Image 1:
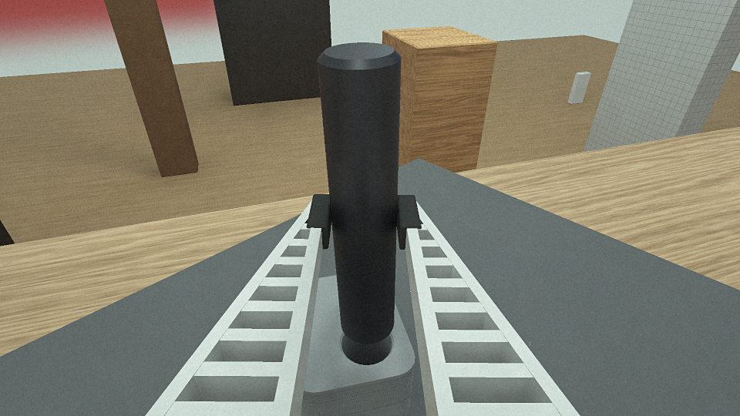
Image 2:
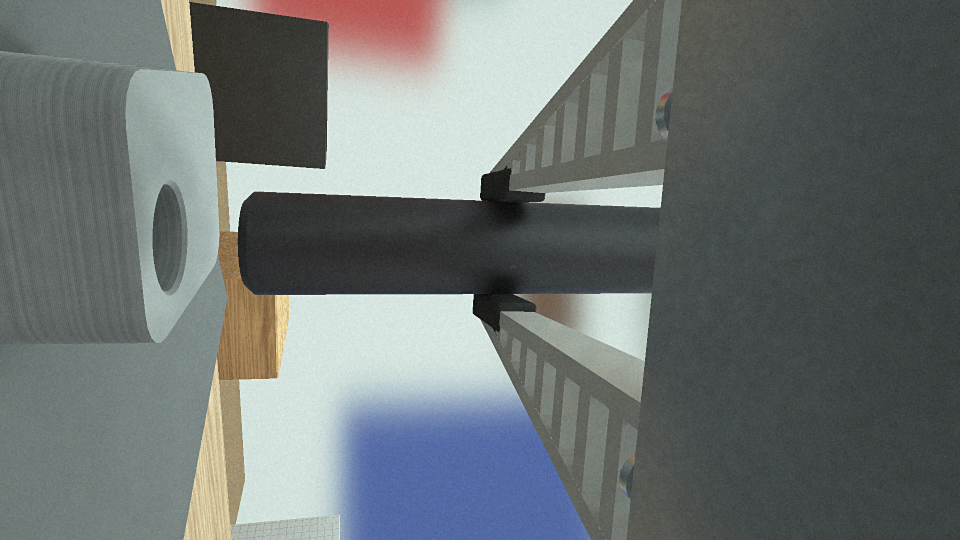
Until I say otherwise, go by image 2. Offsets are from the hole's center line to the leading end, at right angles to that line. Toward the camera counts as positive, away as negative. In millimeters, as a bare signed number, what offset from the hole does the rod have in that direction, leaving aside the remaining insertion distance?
3.3
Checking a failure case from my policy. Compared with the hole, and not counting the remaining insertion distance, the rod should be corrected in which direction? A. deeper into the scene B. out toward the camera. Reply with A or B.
A
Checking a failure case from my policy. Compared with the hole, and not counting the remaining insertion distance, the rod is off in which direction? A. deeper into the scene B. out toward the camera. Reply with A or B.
B
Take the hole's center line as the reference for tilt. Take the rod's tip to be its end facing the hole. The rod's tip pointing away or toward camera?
away
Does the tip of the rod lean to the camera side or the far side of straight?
It leans to the far side, by 2°.
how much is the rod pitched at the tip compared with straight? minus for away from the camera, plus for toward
-2°
